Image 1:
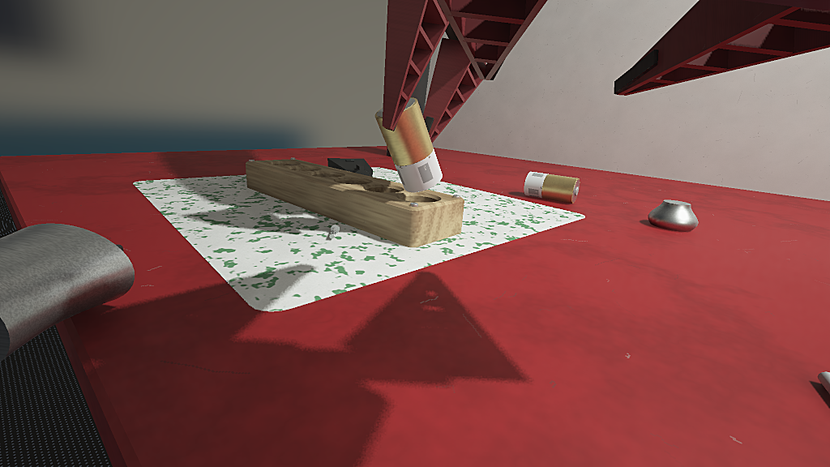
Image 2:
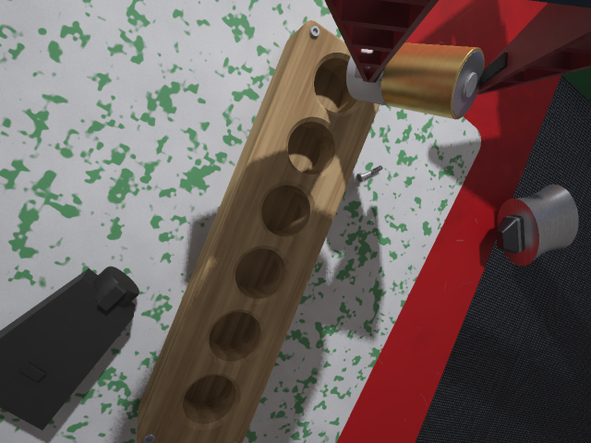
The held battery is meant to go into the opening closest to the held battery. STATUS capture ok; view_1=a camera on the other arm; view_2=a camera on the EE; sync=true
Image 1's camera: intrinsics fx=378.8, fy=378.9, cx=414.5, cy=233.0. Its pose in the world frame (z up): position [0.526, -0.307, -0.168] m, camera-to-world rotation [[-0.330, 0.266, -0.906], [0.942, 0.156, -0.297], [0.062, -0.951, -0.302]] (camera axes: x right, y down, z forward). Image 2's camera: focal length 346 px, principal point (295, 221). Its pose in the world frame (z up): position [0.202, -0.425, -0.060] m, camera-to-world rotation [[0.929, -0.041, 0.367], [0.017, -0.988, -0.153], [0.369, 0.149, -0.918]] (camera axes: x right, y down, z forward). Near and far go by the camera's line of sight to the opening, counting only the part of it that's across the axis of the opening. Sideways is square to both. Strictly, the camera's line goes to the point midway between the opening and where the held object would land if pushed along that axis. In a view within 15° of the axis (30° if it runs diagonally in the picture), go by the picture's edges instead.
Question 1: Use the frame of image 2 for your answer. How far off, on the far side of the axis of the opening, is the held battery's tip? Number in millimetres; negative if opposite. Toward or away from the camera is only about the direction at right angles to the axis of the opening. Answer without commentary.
7.3
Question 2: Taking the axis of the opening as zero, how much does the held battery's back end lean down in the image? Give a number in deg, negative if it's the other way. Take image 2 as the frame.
24
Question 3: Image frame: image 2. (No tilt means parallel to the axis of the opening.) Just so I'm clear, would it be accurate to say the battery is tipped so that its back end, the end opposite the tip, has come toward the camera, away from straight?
No
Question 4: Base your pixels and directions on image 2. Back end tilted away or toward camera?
away
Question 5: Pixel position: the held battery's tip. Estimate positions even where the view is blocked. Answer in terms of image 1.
(423, 181)
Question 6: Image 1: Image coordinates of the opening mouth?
(418, 197)
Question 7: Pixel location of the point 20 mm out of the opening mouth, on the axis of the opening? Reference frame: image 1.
(420, 167)
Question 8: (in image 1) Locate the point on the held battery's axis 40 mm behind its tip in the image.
(401, 123)
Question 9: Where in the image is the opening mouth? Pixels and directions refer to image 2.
(339, 84)
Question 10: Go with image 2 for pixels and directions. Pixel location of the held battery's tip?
(363, 71)
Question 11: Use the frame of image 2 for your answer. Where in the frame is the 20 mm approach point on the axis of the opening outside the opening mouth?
(361, 75)
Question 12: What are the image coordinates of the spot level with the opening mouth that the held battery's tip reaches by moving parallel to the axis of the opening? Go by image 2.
(350, 77)
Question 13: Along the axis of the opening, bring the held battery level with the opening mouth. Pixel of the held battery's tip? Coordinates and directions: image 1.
(421, 199)
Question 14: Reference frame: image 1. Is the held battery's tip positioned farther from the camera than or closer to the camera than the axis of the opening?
closer
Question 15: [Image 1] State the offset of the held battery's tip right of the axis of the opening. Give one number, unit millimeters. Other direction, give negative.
2.3
